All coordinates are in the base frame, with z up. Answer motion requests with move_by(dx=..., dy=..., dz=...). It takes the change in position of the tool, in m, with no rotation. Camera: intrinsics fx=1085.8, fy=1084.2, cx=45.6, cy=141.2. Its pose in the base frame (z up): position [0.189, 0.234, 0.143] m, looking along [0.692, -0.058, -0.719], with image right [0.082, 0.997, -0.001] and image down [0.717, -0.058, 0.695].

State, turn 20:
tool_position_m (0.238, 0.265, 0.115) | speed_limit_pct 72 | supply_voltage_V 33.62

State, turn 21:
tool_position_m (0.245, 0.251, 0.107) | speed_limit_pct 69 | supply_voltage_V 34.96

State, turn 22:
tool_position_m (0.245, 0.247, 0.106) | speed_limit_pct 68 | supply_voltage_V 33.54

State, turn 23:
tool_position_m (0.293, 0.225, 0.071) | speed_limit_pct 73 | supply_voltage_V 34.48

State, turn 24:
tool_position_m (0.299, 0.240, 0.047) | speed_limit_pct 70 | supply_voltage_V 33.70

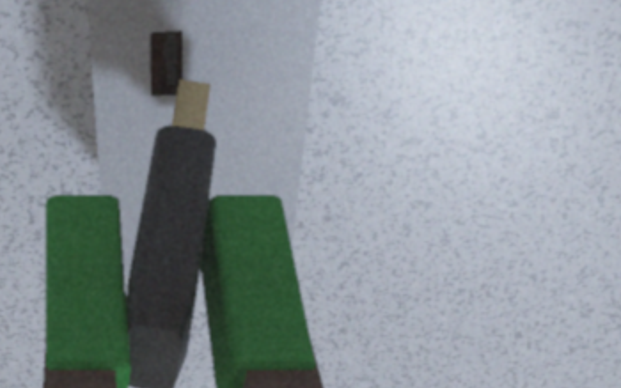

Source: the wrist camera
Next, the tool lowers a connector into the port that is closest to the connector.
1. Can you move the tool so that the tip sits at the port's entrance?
move_by(dx=-0.006, dy=-0.003, dz=-0.004)

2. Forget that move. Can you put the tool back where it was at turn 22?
move_by(dx=-0.054, dy=0.007, dz=0.059)

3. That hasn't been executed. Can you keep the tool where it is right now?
move_by(dx=0.000, dy=0.000, dz=0.000)
